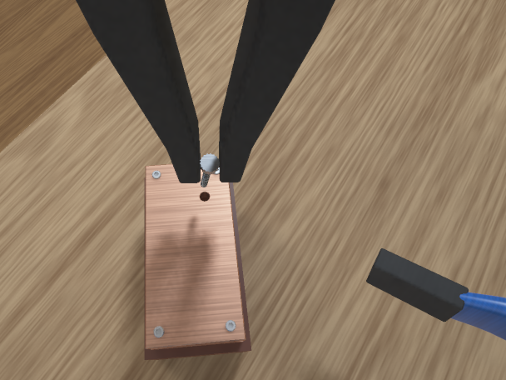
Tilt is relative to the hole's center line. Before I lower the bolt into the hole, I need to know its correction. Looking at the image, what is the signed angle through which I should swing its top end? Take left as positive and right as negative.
6°
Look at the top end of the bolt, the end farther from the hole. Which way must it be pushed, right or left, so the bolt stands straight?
Left
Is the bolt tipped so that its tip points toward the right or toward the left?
Its tip points toward the left.
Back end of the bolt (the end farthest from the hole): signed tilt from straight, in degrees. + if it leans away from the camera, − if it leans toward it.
-4°
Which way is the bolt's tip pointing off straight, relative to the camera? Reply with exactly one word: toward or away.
away
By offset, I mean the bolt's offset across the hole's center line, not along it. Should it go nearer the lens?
No
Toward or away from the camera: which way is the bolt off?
Toward the camera
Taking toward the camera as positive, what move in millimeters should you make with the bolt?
-1.5 mm
